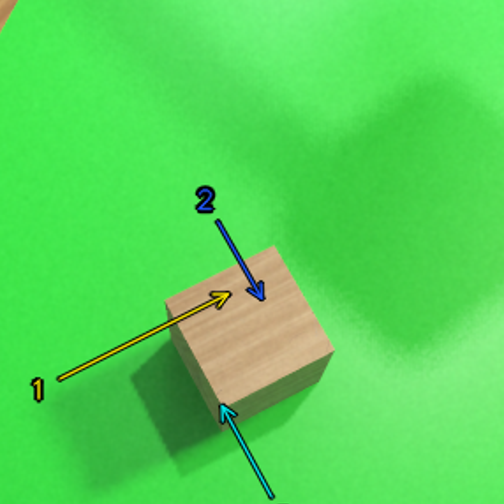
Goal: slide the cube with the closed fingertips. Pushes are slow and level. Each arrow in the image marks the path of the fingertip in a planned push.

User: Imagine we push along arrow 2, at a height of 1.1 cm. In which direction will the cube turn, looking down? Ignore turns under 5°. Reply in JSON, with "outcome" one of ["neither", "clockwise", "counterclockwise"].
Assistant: {"outcome": "clockwise"}
